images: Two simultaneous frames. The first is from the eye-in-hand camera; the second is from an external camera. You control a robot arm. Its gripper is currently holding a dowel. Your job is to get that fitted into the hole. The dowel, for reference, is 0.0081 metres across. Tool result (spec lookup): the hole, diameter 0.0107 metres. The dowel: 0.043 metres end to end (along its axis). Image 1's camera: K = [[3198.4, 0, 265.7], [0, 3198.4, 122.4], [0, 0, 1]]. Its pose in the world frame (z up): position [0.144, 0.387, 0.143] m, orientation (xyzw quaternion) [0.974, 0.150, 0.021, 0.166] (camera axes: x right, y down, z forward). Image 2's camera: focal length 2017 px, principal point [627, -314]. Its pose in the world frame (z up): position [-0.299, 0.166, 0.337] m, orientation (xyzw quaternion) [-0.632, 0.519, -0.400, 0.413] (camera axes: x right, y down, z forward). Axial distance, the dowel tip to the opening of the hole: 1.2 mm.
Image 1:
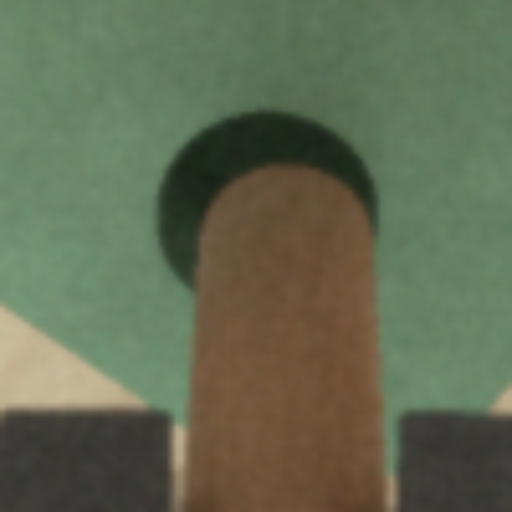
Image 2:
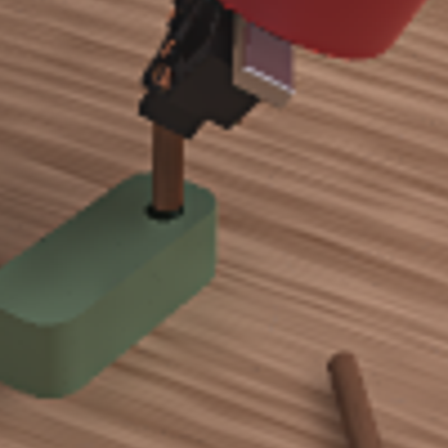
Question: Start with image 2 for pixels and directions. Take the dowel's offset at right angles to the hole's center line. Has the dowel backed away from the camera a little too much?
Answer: Yes
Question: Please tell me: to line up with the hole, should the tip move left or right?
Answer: Left
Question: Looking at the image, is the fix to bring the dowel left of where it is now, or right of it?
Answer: The fix is to bring it left.
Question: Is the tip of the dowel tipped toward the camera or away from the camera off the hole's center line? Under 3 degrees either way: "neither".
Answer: neither
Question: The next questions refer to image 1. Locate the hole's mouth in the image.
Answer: [267, 217]
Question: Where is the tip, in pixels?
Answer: [286, 242]
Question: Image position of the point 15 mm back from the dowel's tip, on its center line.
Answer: [285, 371]
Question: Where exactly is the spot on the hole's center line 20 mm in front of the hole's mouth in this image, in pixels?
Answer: [263, 389]
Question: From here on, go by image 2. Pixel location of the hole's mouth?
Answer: [165, 210]
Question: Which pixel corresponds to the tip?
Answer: [168, 204]
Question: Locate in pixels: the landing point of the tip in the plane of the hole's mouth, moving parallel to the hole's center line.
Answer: [168, 207]
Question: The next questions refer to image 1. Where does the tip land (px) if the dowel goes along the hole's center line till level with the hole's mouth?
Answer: [286, 233]
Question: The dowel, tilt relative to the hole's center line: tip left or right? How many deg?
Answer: 0 degrees
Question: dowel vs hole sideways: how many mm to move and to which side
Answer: 0.9 mm, left
